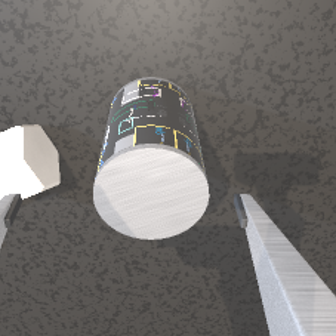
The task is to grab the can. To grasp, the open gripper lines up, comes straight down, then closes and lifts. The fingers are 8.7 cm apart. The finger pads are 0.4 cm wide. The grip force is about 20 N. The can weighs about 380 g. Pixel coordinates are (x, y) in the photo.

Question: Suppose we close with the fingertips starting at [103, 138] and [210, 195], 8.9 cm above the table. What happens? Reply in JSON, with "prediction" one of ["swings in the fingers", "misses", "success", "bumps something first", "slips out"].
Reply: {"prediction": "success"}
